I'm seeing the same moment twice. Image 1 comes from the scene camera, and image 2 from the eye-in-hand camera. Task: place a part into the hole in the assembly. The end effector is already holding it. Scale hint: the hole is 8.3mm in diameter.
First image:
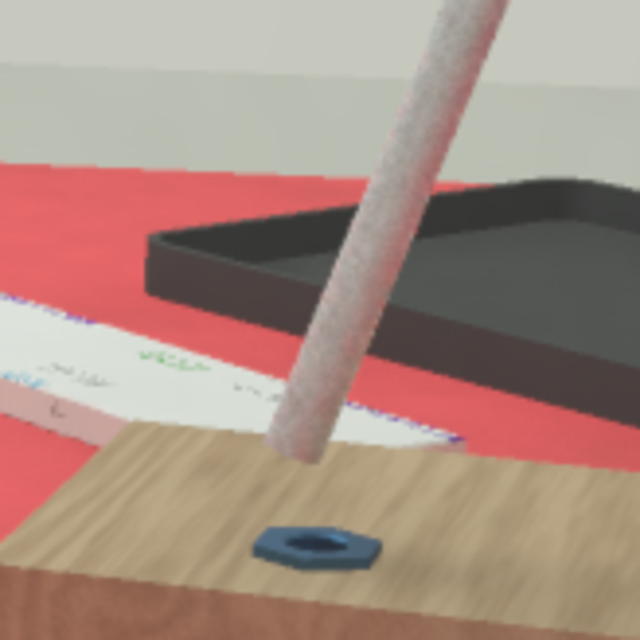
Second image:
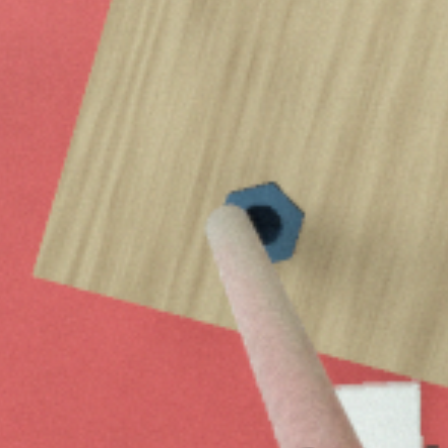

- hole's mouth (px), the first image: [317, 542]
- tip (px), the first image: [291, 452]
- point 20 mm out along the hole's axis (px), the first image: [322, 393]
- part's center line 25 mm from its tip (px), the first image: [362, 279]
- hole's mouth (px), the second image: [259, 226]
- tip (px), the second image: [227, 226]
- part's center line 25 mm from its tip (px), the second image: [245, 269]
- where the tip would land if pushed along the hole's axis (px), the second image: [241, 208]
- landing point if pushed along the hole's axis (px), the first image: [288, 533]

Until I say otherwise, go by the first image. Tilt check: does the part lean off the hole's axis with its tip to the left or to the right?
left

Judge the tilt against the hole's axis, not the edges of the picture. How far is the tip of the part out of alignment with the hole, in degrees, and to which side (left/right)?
20 degrees, left

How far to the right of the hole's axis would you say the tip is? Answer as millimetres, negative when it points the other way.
-3.8

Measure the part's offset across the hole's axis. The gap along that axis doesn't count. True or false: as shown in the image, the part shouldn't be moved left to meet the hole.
True

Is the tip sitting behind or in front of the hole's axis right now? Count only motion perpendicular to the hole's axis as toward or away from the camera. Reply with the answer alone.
behind

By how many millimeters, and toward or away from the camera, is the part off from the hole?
3.4 mm away from the camera.
